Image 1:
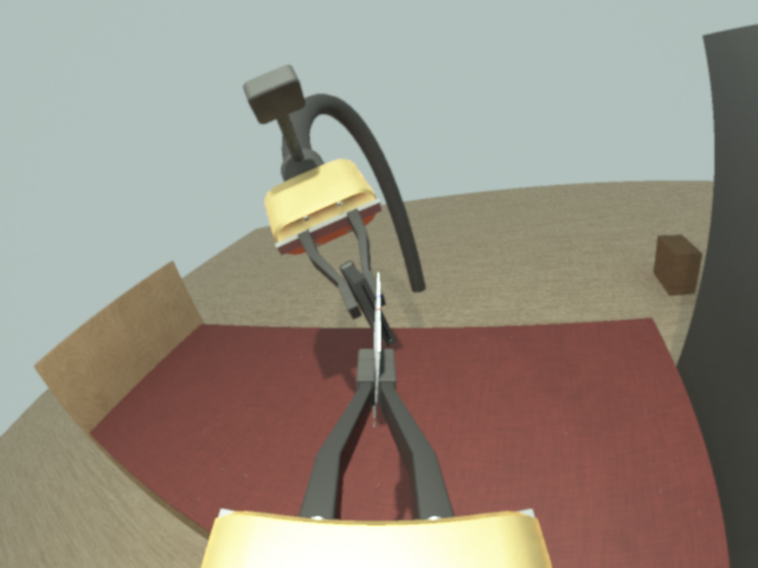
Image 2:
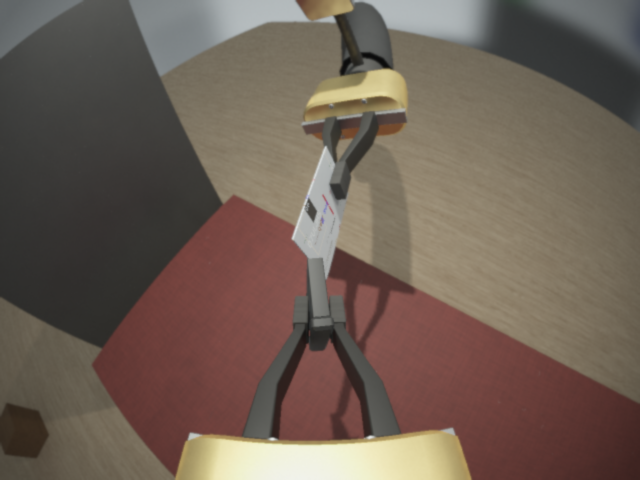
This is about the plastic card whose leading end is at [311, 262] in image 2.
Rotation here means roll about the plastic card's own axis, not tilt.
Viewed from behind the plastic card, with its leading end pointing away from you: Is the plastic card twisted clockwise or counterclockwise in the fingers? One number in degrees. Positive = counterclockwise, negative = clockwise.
-3
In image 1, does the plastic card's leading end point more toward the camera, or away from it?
away
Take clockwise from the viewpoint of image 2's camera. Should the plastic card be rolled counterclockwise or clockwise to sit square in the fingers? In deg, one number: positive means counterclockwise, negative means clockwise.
-3
